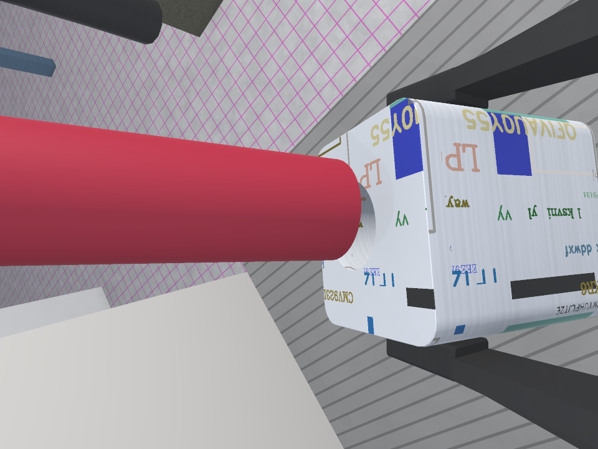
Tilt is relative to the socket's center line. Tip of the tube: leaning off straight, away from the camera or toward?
Away
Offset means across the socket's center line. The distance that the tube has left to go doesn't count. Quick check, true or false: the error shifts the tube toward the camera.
True
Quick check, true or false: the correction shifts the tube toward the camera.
False
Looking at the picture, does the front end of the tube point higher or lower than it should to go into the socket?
lower
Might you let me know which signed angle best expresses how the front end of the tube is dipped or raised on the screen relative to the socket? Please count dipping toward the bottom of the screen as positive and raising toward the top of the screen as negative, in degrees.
+3°
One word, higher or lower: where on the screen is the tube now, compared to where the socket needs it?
higher
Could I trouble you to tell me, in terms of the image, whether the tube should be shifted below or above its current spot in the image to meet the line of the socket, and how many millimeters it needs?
Below, 3.5 mm
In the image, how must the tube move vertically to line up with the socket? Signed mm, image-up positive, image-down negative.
-3.5 mm
